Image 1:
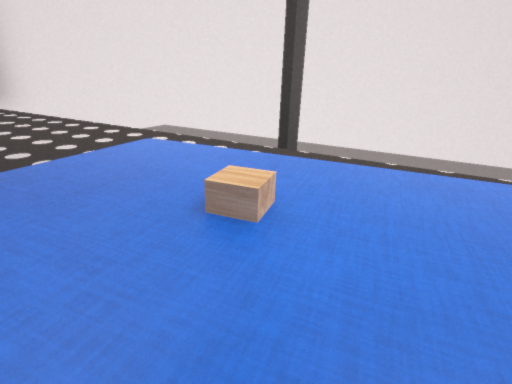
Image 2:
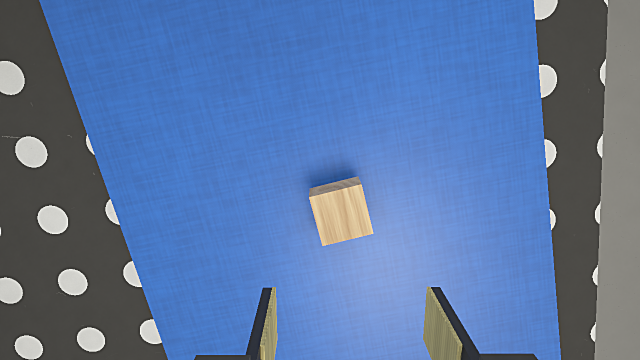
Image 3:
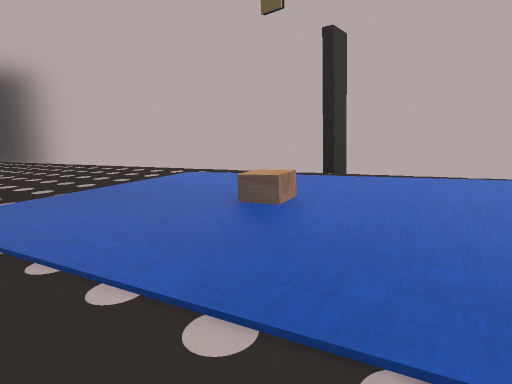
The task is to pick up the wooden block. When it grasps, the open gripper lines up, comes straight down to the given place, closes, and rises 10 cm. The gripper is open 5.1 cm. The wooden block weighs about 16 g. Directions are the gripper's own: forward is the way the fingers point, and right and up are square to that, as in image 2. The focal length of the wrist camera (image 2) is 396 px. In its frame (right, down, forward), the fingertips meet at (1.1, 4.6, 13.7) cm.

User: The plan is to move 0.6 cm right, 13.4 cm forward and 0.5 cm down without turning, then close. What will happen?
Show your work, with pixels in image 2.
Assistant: Open fingertips: (304, 207) and (380, 207)
Their height above the table: 1.3 cm
Way in: clear.
The fingers overlap it by 0.9 cm from their tips.
Width at the pads: 3.9 cm
Once gripped, the pads press on it head-on.
Weight: about 16 g
Center of mass: (340, 210), 0.3 cm horizontally from the middle of where it's gripped
The pads can hold that.
Answer: It's held firmly, and lifts cleanly.

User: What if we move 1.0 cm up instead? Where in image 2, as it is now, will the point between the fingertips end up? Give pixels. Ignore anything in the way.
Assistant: (351, 287)

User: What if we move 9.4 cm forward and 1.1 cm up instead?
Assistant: (337, 201)

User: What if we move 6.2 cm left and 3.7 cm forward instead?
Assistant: (201, 264)

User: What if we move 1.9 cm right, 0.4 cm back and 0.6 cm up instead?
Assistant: (408, 303)

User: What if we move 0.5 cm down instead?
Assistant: (350, 324)

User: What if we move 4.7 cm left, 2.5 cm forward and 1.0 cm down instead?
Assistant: (230, 299)
